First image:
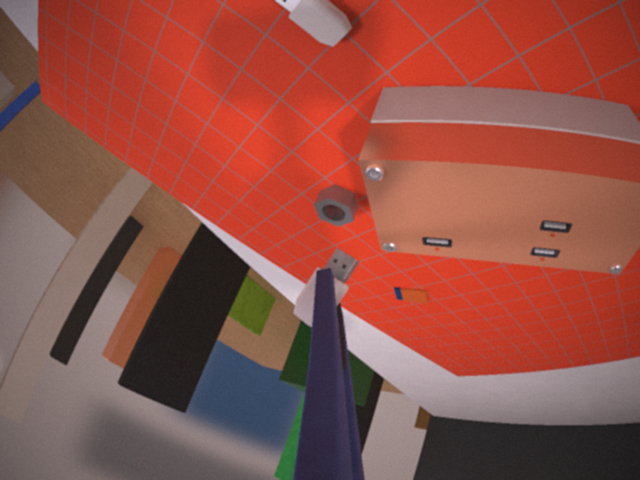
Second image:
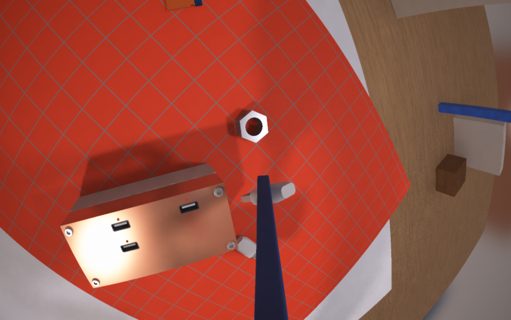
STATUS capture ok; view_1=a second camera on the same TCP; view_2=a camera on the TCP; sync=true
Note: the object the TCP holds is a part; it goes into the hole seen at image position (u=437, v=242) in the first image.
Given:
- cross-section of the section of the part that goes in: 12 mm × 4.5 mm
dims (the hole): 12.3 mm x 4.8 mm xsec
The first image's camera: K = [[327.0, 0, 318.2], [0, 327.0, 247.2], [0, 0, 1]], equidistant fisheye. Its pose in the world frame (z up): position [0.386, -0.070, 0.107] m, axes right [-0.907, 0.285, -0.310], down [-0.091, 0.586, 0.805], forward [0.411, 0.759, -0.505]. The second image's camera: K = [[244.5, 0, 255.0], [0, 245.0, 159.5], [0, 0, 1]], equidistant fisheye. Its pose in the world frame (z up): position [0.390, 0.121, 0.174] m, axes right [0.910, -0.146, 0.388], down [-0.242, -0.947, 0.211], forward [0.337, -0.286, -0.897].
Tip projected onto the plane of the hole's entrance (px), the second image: [241, 191]
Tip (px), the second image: [247, 196]
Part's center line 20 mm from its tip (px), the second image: [268, 193]
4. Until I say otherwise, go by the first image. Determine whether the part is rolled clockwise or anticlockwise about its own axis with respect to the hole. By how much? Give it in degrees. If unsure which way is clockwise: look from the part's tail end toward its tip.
1 degree clockwise
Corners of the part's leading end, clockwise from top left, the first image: [336, 247], [356, 259], [359, 262], [340, 250]
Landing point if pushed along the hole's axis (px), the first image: [354, 235]
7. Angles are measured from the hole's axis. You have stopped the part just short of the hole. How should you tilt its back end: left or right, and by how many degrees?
Right, 19°
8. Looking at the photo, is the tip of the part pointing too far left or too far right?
It's pointing too far right.
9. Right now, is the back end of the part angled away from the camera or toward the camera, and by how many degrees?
Away from the camera, 25 degrees
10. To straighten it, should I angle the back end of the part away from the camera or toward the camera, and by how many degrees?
Toward the camera, 25 degrees
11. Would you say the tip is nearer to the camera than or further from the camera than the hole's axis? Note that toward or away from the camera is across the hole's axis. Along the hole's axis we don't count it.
Further
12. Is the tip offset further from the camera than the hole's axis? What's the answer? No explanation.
Yes
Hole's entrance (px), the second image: [189, 207]
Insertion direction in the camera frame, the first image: [0.31, -0.81, 0.51]
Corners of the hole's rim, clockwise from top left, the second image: [179, 206], [196, 202], [198, 208], [181, 212]
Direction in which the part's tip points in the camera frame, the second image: [-0.67, 0.21, 0.72]
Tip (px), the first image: [348, 254]
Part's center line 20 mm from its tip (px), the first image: [324, 290]
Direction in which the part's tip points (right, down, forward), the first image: [0.55, -0.83, 0.03]
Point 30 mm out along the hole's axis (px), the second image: [196, 227]
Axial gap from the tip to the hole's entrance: 11.4 mm
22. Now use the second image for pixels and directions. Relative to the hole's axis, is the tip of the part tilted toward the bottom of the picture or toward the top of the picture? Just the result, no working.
Down
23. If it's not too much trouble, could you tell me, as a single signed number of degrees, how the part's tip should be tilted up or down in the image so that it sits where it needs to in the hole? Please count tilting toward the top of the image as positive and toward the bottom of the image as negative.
+21°
